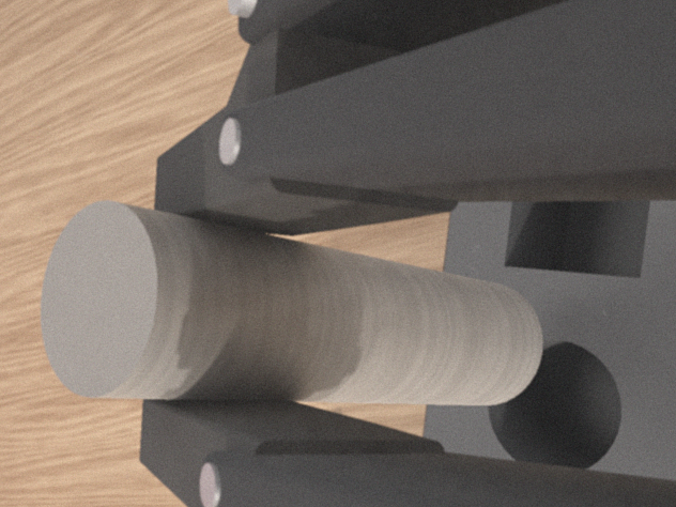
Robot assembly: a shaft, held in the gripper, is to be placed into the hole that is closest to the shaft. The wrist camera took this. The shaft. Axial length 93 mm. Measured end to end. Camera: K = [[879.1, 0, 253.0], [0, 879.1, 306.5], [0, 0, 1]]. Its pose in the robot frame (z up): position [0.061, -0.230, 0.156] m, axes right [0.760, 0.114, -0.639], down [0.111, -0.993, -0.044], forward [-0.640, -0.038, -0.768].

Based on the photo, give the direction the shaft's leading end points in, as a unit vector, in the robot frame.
[0.09, -0.04, -1.00]

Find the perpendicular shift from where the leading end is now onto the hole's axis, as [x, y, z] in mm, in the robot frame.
[4.4, -13.0, 0.0]

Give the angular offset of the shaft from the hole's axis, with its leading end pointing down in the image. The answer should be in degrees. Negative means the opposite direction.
3

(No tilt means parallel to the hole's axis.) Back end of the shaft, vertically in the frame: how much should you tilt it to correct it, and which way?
3°, down

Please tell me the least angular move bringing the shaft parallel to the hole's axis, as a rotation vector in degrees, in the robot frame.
[2, 5, 0]

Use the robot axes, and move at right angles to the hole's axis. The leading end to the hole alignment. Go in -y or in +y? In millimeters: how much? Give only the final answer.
-y, 13.0 mm

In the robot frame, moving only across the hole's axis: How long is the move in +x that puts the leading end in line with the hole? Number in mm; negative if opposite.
4.4

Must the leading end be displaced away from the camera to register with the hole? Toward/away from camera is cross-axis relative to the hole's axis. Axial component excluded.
No

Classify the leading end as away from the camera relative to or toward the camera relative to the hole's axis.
Away

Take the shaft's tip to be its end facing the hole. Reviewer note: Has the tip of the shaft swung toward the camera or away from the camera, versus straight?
The tip has swung 5° toward the camera.

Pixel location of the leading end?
(484, 343)

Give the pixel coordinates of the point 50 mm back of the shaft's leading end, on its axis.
(320, 324)

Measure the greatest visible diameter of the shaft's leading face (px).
122 px

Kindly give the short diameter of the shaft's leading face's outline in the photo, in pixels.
109 px

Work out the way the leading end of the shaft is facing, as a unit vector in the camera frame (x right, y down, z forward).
[0.70, 0.09, 0.71]

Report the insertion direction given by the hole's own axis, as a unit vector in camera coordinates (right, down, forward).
[0.64, 0.04, 0.77]

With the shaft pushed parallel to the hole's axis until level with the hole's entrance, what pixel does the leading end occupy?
(539, 345)
